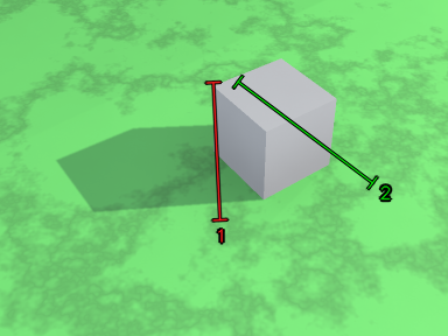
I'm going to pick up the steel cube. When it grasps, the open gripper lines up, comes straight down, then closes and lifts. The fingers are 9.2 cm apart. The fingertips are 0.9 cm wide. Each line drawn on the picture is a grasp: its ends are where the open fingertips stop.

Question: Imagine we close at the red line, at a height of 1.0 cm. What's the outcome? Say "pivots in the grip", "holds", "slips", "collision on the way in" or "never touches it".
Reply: slips
